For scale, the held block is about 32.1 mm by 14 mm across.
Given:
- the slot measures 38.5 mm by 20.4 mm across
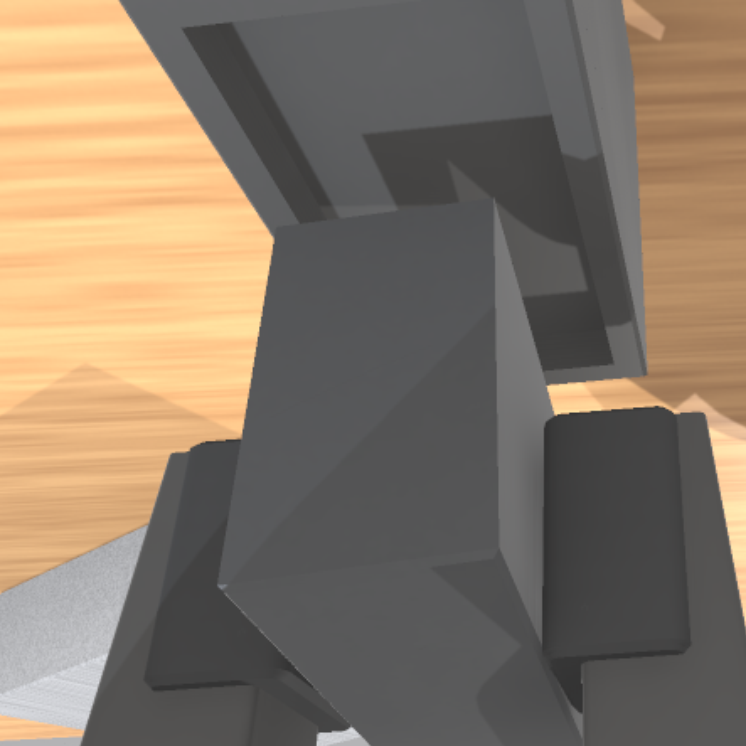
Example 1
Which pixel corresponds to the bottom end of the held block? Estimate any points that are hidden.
[450, 371]

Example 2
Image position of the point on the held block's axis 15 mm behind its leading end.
[447, 536]

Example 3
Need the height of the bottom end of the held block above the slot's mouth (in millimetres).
8

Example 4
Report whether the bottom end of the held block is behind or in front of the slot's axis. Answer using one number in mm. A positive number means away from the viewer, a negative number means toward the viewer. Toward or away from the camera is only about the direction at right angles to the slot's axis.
+6

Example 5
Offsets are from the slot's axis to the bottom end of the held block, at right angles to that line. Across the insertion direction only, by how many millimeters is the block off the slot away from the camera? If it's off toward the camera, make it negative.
+6 mm

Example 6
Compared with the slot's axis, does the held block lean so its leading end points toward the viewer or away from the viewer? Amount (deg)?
7 degrees away

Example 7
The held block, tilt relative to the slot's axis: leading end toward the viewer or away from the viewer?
away

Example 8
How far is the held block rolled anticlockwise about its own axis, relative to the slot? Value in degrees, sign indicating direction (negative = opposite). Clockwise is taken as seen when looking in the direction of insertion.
-1

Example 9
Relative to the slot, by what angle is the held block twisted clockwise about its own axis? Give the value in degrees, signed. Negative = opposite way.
+1

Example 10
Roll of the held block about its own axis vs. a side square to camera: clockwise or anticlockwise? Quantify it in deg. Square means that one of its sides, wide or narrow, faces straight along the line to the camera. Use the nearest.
15 degrees anticlockwise

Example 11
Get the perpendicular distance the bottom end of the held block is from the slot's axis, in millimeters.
6
